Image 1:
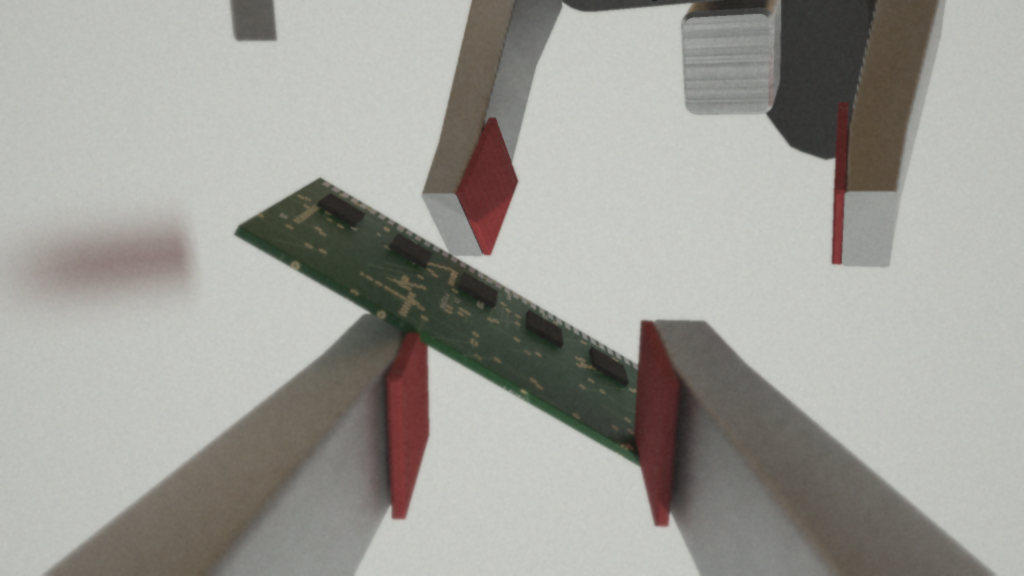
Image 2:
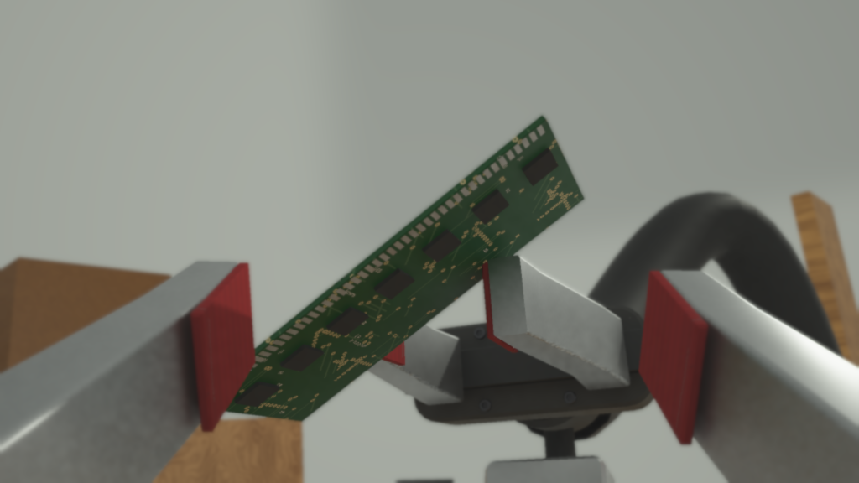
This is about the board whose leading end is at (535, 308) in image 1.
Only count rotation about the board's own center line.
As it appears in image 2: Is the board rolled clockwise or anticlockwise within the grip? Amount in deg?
Anticlockwise, 30.7°

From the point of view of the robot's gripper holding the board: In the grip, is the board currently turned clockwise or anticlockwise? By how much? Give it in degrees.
Clockwise, 30.7°

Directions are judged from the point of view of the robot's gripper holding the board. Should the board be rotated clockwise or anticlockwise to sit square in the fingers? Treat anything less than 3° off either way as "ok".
Anticlockwise

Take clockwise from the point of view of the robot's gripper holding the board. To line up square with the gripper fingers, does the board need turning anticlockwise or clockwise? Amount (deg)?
Anticlockwise, 30.7°
